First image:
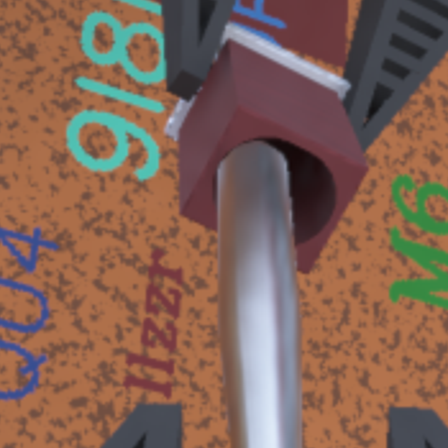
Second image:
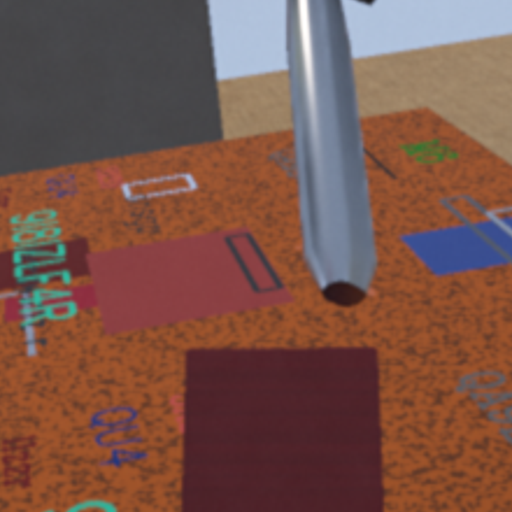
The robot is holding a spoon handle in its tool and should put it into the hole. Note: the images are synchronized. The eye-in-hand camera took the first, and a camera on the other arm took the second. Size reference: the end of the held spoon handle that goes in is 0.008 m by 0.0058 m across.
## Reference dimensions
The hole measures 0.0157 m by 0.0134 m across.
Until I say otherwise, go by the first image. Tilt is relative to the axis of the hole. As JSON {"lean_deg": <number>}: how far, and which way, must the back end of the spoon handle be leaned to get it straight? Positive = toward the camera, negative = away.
{"lean_deg": 9}
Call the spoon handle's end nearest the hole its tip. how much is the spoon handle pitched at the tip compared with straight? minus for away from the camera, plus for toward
+9°
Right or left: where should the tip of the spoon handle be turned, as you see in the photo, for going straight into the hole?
left
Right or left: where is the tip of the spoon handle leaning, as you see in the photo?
right
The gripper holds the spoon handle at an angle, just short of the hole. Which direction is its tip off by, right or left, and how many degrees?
Right, 3 degrees
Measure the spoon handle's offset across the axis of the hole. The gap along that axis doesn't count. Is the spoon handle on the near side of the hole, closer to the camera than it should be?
Yes
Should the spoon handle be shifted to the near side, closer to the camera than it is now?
No
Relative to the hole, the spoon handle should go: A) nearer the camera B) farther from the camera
B
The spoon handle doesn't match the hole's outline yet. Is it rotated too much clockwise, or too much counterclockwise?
It's rotated too much counterclockwise.
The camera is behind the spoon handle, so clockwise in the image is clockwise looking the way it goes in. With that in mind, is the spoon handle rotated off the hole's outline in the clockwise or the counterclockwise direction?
It's rotated off in the counterclockwise direction.
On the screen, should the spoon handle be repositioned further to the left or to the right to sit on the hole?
It should be repositioned further to the right.
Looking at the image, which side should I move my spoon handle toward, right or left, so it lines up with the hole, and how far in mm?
Right, 1.8 mm
